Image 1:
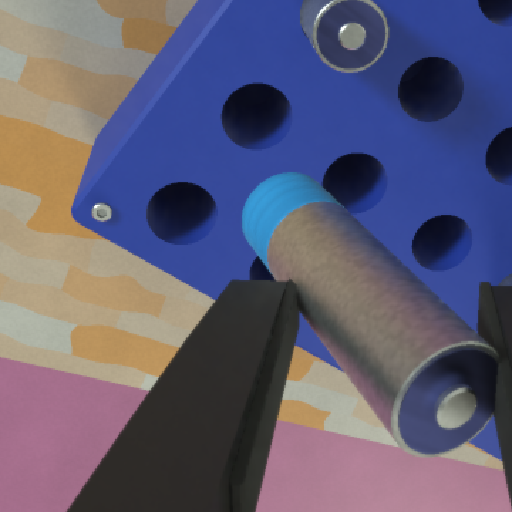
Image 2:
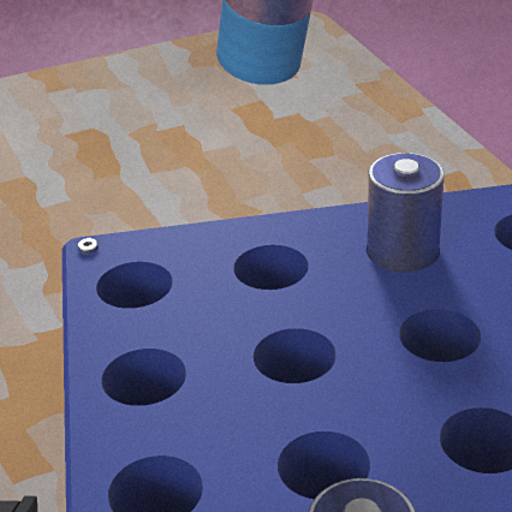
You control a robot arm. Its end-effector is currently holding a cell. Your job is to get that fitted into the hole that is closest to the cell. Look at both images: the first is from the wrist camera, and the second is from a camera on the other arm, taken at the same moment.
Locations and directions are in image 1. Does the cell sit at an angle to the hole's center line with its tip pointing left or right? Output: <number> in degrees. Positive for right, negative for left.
-14.6
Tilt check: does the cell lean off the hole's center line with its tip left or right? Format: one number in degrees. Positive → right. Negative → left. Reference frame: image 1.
-14.6
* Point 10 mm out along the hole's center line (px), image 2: [268, 224]
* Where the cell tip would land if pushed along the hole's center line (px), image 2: [270, 272]
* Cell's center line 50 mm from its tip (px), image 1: [452, 402]
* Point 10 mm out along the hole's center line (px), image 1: [260, 132]
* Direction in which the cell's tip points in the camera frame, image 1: [-0.46, -0.33, 0.82]
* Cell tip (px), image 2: [258, 59]
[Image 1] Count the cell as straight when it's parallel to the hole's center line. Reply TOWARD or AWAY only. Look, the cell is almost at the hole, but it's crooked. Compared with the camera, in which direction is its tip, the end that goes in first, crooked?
TOWARD
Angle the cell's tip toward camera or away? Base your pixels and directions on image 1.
away
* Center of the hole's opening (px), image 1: [257, 117]
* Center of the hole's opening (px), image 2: [271, 266]
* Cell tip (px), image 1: [284, 213]
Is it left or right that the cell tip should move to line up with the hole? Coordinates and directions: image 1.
Left
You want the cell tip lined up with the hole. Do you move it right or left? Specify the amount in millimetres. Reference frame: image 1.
Left, 0.9 mm
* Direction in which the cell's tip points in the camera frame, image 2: [-0.16, 0.63, 0.76]
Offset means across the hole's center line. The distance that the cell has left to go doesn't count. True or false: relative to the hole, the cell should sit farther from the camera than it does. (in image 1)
False
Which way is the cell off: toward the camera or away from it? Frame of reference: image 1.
Away from the camera, 1.6 mm.
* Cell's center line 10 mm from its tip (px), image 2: [266, 8]
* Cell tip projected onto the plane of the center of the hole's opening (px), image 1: [262, 123]
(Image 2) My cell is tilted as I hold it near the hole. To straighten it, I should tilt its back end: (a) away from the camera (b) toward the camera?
a
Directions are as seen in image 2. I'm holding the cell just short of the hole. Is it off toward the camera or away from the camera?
It's off toward the camera.
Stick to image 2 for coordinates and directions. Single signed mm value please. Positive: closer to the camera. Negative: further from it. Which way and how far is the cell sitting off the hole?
1.8
